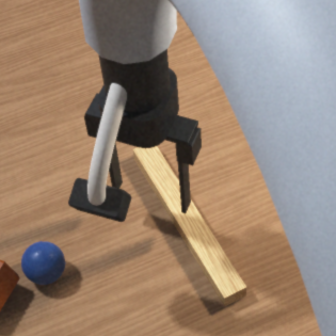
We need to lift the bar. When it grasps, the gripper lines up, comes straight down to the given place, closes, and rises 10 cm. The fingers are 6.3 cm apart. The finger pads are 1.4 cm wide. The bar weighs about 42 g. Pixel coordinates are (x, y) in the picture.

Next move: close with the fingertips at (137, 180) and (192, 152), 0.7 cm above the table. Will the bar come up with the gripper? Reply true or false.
true
